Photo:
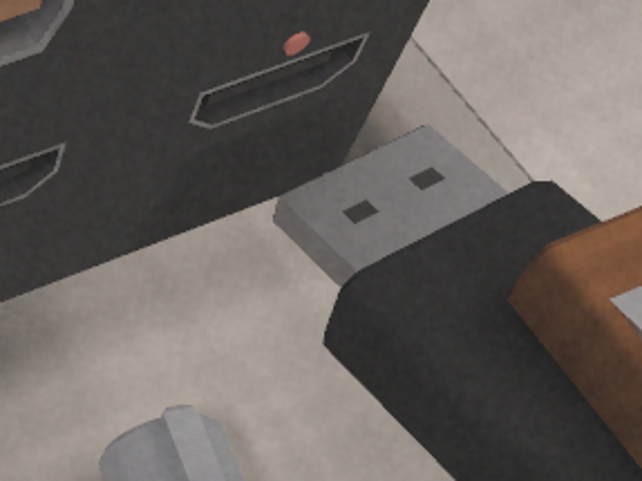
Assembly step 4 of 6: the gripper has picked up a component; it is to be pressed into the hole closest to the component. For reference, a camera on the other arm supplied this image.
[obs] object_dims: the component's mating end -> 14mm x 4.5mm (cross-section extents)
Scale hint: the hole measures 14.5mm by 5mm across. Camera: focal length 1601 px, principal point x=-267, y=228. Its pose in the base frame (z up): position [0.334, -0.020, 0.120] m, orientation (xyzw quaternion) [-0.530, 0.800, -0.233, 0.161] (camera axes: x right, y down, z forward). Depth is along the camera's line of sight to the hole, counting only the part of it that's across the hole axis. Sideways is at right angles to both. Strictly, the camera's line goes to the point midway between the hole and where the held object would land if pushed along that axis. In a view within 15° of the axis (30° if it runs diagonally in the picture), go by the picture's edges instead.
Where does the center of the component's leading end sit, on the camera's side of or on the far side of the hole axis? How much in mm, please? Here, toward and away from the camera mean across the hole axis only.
0 mm

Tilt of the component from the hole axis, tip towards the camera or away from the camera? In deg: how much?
away, 3.5 degrees

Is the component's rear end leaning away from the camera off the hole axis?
no

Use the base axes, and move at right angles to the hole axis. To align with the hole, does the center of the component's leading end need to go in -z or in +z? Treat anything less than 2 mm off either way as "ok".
ok

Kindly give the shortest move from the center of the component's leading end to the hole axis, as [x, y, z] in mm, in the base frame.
[0.0, -0.1, -0.1]

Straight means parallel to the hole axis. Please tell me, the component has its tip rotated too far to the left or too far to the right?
Too far to the left.

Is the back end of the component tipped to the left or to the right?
right

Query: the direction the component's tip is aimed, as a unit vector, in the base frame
[0.99, 0.09, -0.14]

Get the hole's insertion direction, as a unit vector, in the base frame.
[1.00, 0.00, 0.00]

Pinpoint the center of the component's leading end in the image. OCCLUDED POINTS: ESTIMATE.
x=345, y=178

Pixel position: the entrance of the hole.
x=275, y=85

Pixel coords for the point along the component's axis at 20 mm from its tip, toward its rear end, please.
x=551, y=367

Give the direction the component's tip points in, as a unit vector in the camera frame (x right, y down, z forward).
[-0.47, -0.66, 0.59]

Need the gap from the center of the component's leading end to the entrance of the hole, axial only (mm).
10 mm

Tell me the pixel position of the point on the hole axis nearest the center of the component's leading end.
x=346, y=178

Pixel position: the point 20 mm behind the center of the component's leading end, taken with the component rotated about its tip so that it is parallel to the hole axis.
x=515, y=399

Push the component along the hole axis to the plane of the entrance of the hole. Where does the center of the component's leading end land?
x=274, y=85

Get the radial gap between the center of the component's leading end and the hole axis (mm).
0 mm
